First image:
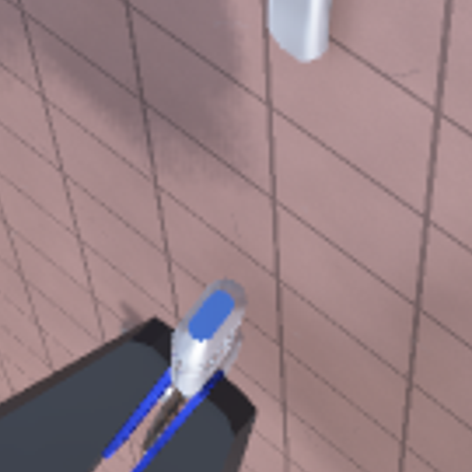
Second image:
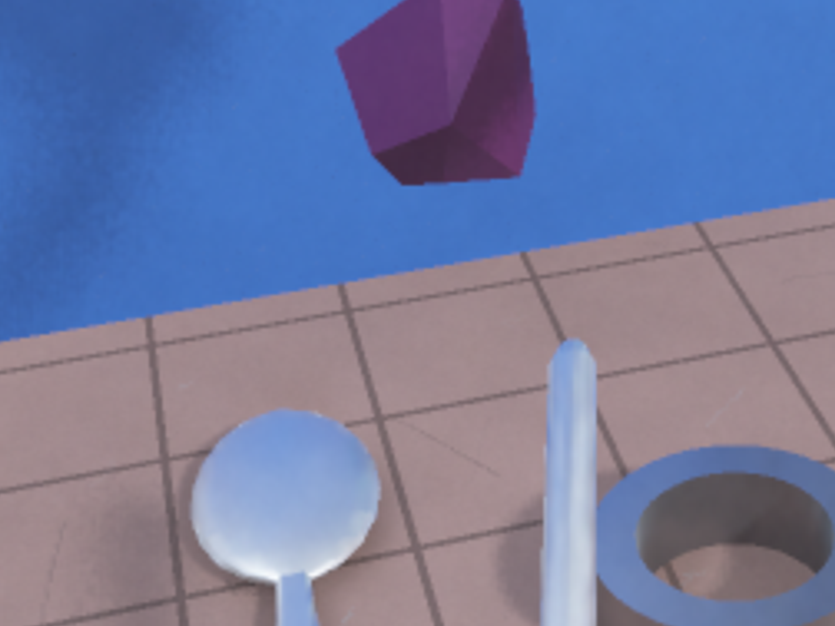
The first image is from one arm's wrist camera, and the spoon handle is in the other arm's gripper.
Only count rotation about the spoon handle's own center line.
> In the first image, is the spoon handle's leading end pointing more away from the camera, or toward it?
toward
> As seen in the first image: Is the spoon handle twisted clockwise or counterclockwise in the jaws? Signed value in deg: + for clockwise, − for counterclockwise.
-4
